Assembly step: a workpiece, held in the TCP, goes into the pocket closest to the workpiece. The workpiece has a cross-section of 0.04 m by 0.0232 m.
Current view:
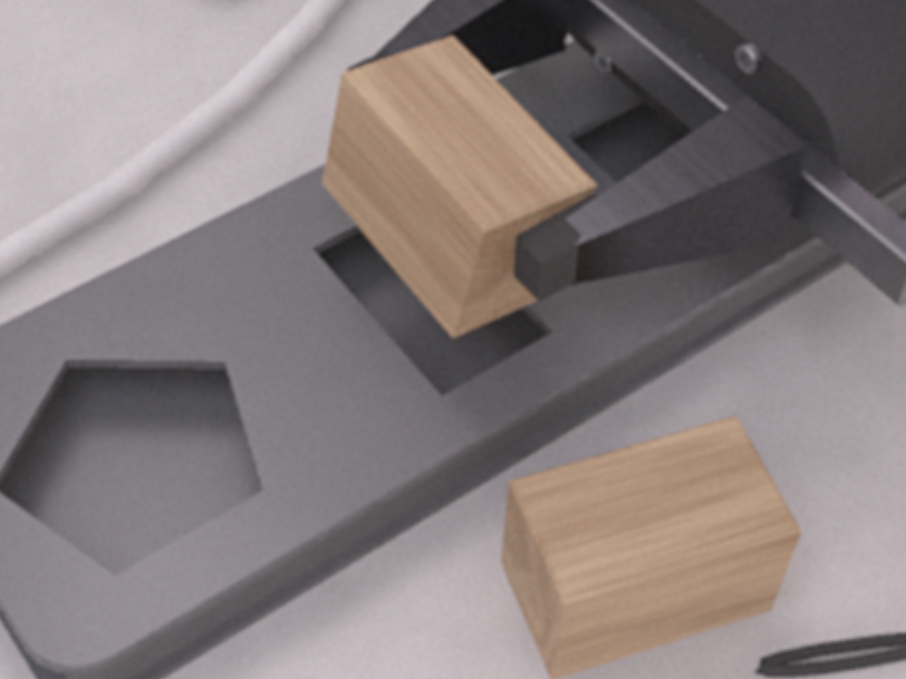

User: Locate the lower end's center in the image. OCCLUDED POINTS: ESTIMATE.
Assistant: (438, 239)

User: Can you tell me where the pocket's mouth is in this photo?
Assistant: (430, 289)

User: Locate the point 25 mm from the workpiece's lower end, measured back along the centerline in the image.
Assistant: (465, 136)

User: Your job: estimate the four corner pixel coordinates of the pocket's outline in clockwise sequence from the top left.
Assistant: (311, 248), (419, 192), (553, 332), (441, 396)

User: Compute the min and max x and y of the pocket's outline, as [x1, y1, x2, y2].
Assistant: [311, 192, 553, 396]

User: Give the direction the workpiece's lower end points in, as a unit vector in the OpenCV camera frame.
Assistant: [-0.17, 0.64, 0.75]

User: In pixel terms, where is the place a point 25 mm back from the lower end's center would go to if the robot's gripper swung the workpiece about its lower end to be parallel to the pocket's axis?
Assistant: (440, 138)

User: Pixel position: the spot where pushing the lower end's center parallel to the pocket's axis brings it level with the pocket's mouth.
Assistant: (436, 289)

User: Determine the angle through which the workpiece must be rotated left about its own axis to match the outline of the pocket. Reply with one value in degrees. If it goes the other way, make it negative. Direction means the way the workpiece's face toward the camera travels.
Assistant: 0.0

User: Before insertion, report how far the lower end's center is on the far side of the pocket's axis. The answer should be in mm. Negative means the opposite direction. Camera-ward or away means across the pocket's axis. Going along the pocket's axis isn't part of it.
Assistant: -0.1

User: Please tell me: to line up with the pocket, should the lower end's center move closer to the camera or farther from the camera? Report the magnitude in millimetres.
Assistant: Farther, 0.1 mm

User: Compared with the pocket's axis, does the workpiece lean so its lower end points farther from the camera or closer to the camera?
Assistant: Closer

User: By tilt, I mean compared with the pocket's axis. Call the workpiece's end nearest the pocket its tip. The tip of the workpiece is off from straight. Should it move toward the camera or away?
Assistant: away

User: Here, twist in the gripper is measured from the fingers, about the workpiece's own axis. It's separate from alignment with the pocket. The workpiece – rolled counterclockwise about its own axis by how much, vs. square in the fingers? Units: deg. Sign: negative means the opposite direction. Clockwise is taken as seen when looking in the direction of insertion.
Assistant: 0.5
